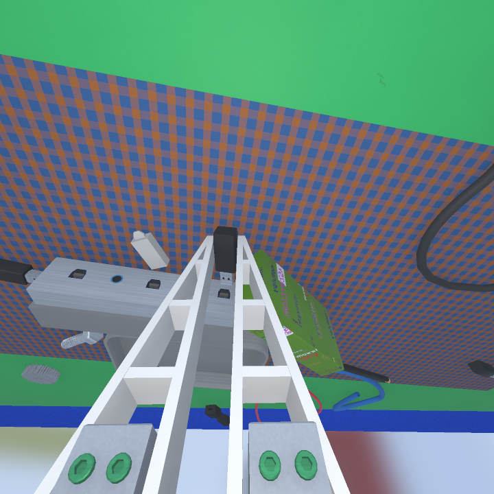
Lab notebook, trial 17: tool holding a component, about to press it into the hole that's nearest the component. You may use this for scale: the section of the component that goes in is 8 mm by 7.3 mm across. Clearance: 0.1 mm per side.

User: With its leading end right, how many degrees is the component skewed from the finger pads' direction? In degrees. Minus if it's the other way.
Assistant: 0
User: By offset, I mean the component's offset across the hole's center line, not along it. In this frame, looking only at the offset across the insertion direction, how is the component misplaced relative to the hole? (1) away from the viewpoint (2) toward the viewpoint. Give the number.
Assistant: 2
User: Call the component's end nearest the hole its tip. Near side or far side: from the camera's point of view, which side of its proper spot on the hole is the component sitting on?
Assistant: Near side
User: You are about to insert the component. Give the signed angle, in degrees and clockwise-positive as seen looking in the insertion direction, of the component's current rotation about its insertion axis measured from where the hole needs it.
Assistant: +11°
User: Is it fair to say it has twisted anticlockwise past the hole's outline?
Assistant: No
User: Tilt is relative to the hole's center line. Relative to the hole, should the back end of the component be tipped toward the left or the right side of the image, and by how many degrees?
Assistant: Toward the right side, 12 degrees
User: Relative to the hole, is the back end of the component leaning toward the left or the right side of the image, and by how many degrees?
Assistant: Toward the left side, 12 degrees
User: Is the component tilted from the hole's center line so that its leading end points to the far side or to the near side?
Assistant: Near side
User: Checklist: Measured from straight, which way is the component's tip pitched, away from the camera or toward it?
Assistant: The tip is pitched 6° toward the camera.
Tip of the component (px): (227, 281)
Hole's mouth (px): (224, 293)
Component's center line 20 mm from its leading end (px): (226, 257)
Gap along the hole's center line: 16.4 mm
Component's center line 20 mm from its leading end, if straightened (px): (232, 260)
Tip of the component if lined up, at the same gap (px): (227, 278)
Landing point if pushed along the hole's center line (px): (224, 296)
